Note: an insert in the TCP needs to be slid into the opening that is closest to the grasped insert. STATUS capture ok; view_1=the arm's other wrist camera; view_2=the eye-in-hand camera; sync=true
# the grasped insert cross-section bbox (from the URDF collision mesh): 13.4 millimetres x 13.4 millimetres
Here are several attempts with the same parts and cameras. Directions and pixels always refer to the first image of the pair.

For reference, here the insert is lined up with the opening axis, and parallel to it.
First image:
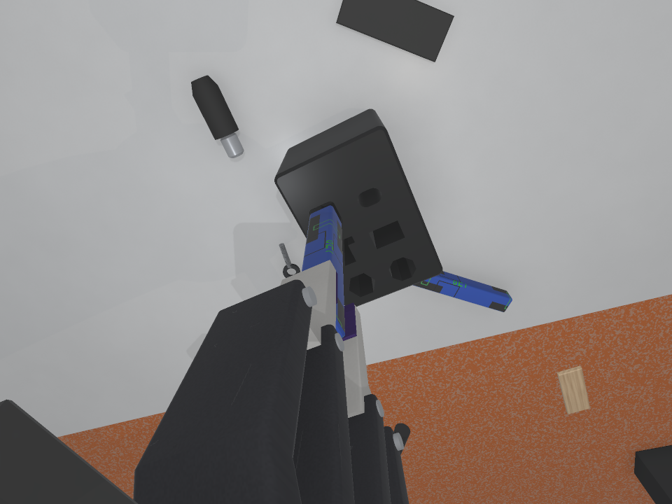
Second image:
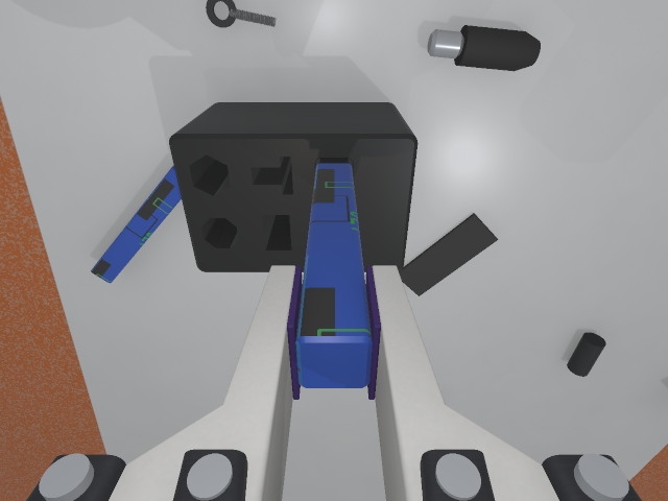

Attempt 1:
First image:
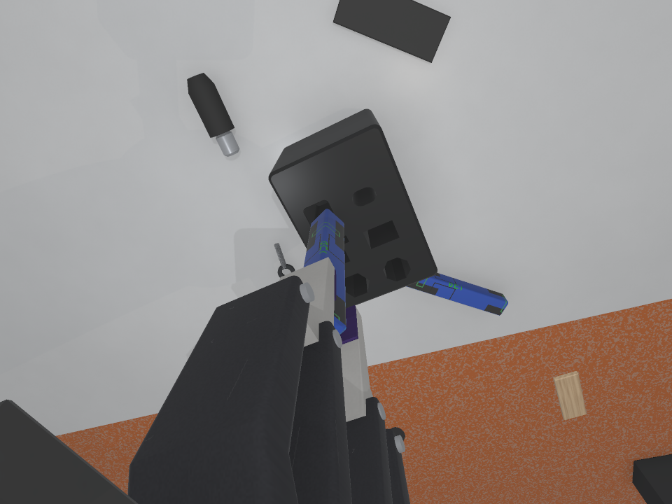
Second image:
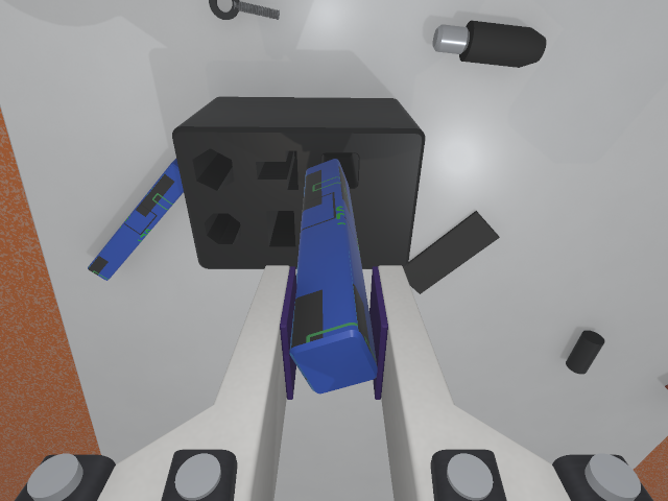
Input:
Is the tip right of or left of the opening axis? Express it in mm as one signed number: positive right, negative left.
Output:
4.3
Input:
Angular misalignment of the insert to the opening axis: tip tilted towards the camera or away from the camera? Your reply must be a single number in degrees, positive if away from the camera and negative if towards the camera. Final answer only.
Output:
1
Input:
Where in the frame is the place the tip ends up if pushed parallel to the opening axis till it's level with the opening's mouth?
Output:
(327, 221)
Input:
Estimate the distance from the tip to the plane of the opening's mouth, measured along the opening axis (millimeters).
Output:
2.6 mm

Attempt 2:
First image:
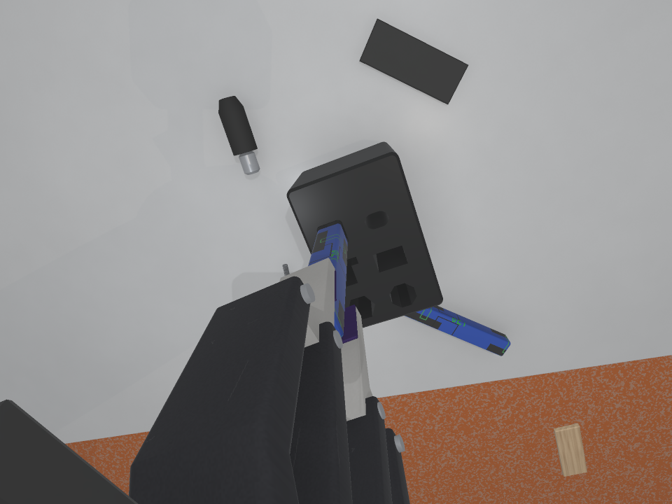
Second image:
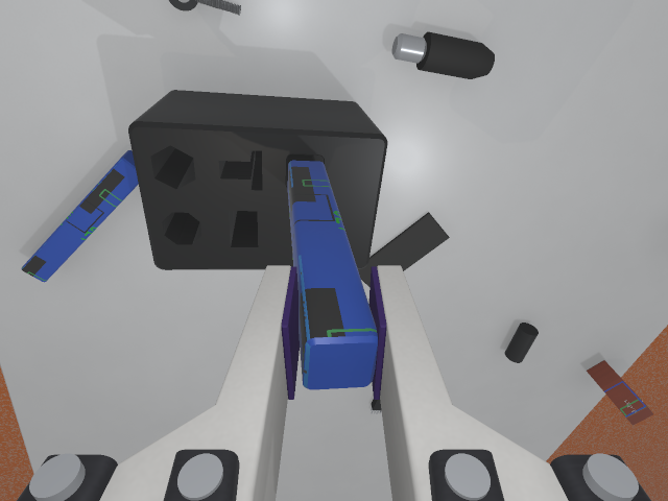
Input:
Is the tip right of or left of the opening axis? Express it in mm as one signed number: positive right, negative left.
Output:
0.2
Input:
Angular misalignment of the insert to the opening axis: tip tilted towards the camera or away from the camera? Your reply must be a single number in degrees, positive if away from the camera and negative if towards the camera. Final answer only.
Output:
0
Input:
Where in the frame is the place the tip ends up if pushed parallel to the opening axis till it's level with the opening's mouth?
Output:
(333, 235)
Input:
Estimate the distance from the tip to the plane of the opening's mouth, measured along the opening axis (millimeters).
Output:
4.0 mm
